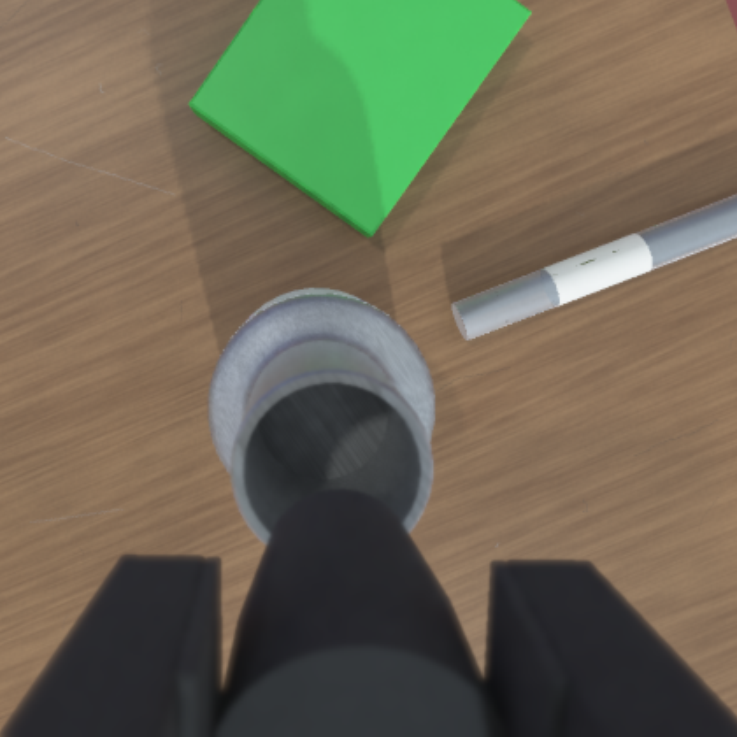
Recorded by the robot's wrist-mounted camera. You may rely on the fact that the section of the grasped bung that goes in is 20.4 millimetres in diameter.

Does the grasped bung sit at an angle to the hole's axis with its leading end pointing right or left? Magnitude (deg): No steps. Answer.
right, 1 degree

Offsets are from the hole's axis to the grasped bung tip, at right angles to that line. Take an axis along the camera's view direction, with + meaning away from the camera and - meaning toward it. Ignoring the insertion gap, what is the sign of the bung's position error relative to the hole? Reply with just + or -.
+

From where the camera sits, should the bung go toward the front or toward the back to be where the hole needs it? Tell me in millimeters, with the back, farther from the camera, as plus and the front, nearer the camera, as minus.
-8.8 mm

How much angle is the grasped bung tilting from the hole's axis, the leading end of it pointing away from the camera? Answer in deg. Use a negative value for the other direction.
-6

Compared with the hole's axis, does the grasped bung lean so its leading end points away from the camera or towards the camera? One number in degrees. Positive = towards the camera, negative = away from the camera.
6

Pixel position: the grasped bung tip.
(339, 557)

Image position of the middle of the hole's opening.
(331, 470)

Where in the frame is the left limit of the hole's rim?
(244, 484)

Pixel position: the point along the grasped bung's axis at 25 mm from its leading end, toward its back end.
(353, 713)

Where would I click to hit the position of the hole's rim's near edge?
(318, 383)

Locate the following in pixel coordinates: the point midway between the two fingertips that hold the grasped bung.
(352, 690)

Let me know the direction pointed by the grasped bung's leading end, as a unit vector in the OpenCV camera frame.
[0.01, -0.17, 0.98]

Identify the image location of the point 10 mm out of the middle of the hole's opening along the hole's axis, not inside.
(336, 497)

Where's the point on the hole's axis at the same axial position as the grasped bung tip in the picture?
(333, 480)

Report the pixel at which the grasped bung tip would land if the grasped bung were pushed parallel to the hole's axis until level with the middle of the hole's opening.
(337, 545)

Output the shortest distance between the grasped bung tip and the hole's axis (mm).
8.8 mm
